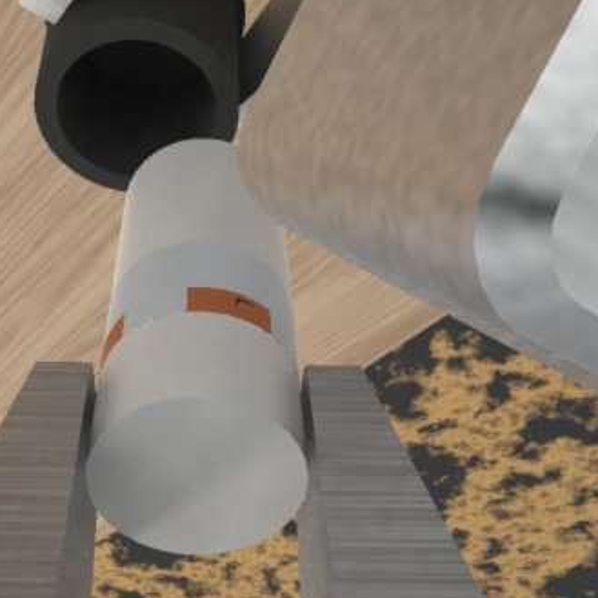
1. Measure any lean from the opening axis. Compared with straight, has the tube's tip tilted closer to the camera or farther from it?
Farther from the camera.
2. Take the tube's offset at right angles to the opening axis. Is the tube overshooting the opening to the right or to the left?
right
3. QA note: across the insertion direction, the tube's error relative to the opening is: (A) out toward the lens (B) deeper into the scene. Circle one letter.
B
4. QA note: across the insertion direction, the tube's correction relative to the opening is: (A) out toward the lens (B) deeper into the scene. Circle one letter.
A
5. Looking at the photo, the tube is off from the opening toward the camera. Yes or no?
No
